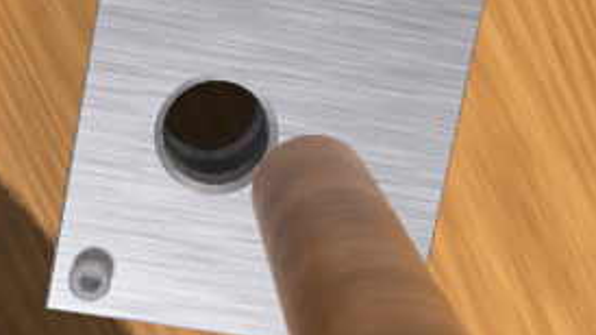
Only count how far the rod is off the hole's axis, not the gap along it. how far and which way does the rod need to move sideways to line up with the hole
9.7 mm left
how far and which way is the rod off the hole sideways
9.7 mm right
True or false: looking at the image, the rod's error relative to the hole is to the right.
True
